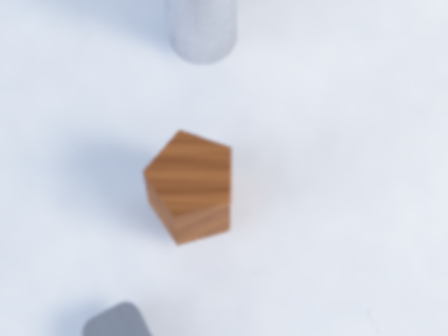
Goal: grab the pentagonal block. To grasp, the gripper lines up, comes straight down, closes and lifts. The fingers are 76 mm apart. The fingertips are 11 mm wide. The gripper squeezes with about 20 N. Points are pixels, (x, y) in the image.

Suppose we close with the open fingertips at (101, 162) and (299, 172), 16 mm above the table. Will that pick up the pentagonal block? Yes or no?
Yes
